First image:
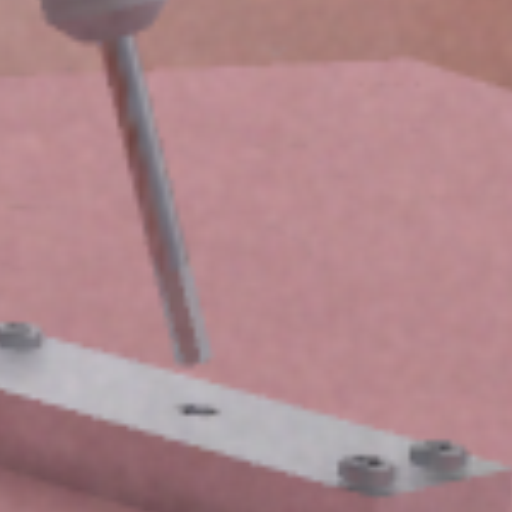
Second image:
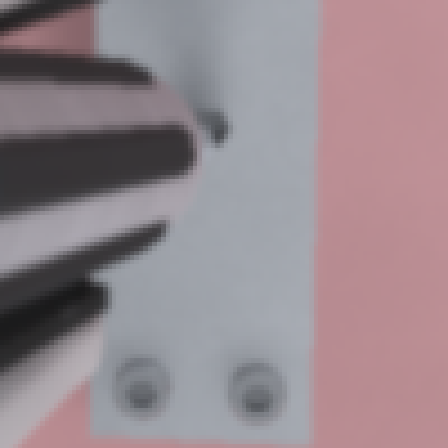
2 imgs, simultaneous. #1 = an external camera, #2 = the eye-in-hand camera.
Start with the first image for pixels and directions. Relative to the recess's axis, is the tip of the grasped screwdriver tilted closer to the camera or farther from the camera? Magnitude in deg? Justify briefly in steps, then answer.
If it were straight, the grasped screwdriver would be seen about 77° from end-on
It's seen about 82° from end-on
Its back end leans 82 - 77 = 5° farther from the camera, so its tip points closer to the camera
Final answer: 5° closer
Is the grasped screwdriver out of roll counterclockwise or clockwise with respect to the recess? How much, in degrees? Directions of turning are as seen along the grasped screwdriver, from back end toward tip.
Unclear from this view: probably between 14° clockwise and 14° counterclockwise. A closer look or another angle would help.
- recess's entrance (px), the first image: [197, 410]
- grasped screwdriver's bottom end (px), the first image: [195, 362]
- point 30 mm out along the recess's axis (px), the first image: [219, 127]
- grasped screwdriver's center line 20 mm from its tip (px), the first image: [149, 175]
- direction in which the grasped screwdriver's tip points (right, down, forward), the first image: [0.23, 0.97, -0.04]
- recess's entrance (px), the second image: [209, 127]
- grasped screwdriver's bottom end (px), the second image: [197, 144]
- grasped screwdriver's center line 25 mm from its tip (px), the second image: [148, 151]
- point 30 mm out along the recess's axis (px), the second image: [195, 241]
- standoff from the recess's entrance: 5.2 mm
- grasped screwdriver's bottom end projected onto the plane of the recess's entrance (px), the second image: [199, 127]
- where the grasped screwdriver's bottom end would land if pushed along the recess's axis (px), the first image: [191, 411]
